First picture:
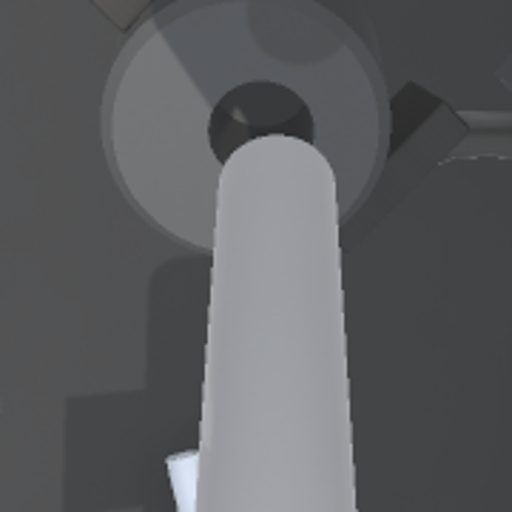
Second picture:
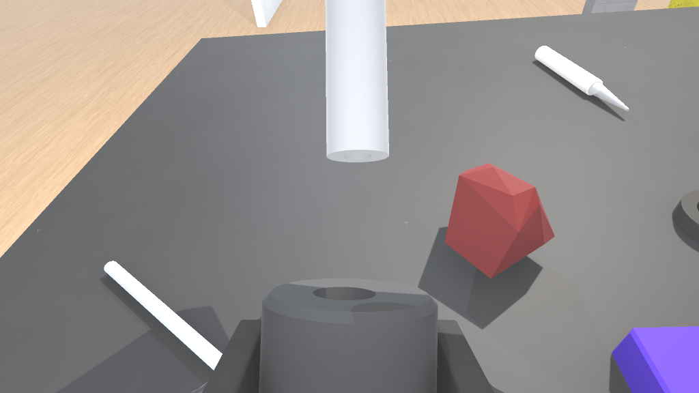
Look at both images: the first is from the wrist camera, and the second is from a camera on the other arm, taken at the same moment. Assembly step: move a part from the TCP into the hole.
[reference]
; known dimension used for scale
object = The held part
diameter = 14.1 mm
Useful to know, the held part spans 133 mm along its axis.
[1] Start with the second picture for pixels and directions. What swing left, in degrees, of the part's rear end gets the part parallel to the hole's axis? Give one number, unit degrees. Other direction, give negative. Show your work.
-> Leading end at (357, 156)
30 mm back along its center line: (355, 29)
If it were straight, that would be at (361, 27)
The difference has a component of 5.3 px left
At about 4.32 px/mm, that's 5.3 / 4.32 = 1.2 mm
Its rear end leans asin(1.2 / 30) = 2° that way, so its leading end points right
So: -2
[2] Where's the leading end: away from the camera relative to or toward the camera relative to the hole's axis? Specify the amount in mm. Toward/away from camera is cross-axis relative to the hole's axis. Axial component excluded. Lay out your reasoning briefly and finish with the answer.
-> The second picture: leading end at (357, 156), hole at (344, 293)
The first picture: leading end at (276, 188), hole at (261, 132)
Let g be the gap along the axis, d the offset away from the second picture's camera, and s the offset to the right in the second picture
s ≈ 2.2 mm
In the second picture it looks 29.9 mm out along the axis: 0.98 g + 0.2 d = 29.9
In the first picture it looks 2.0 mm across the axis (right is positive): -0.72 d - 0.69 s = 2.0
Solving: g = 31.5 mm, d = -4.9 mm
So: Toward, 4.9 mm
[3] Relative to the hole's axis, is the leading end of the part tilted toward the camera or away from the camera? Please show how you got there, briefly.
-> If it were straight, the part would be seen about 99° from end-on
It's seen about 102° from end-on
Its rear end leans 102 - 99 = 3° away from the camera, so its leading end points toward the camera
So: Toward
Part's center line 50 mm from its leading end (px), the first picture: (275, 429)
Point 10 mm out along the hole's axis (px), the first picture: (260, 159)
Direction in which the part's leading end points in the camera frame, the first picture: [0.01, -0.56, 0.83]
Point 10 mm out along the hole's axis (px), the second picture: (345, 250)
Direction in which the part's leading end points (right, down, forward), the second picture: [0.01, 1.00, -0.09]
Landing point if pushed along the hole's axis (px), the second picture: (354, 297)
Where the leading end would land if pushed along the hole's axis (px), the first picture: (276, 98)
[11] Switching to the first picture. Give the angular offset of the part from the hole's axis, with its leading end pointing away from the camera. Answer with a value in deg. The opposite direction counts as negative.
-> -3
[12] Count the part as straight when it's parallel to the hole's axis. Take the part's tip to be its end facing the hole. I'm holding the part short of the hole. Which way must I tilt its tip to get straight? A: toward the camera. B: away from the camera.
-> B
